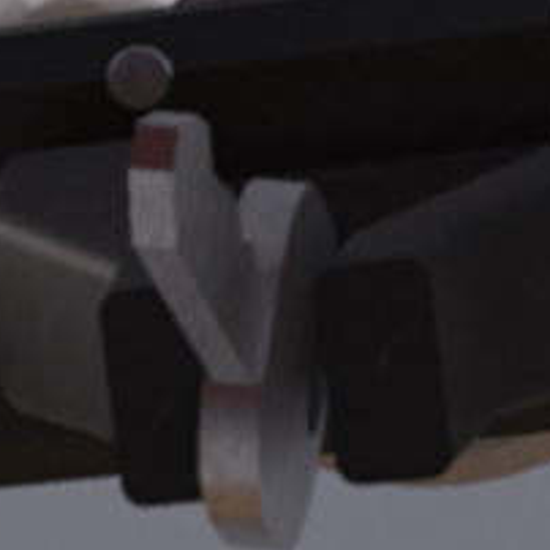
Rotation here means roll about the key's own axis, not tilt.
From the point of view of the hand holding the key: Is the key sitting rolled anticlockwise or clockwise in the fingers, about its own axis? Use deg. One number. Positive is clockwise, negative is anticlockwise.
-12

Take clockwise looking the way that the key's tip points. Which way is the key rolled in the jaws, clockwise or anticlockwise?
Anticlockwise

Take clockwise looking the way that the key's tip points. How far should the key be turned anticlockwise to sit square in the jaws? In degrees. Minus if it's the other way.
-12

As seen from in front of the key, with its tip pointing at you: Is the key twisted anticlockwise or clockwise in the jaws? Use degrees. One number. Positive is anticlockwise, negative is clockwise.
-12
